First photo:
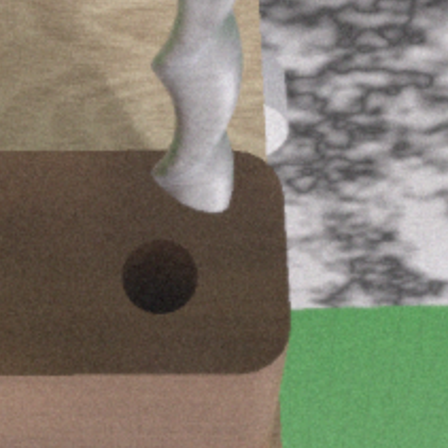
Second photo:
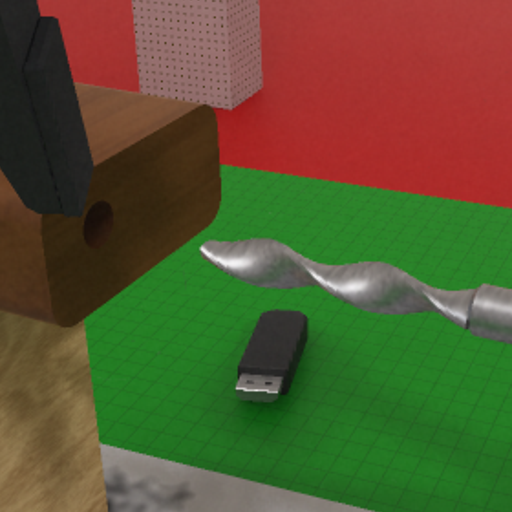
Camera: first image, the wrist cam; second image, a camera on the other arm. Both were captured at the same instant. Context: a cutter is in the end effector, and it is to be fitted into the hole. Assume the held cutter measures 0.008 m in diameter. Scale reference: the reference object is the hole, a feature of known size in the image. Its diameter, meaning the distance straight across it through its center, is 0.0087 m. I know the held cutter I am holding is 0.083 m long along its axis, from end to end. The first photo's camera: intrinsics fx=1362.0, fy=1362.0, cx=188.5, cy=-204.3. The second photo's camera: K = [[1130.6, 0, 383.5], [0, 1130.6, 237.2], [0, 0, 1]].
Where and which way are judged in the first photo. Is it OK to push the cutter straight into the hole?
Not yet. Shift the cutter 3 mm left and 2 mm away from the camera. Then guide it straight in.
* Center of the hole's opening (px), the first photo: (159, 276)
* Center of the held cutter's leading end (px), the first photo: (191, 188)
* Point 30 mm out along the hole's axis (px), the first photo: (159, 150)
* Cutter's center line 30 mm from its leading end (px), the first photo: (198, 23)
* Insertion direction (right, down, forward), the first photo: [-0.02, 0.67, 0.74]
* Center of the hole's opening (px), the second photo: (98, 224)
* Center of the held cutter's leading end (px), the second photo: (212, 251)
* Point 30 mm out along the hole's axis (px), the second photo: (247, 257)
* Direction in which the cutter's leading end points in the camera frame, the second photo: [-0.92, -0.19, 0.36]
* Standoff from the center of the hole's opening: 25 mm
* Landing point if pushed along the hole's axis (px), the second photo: (86, 223)
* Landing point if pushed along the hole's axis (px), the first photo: (188, 290)
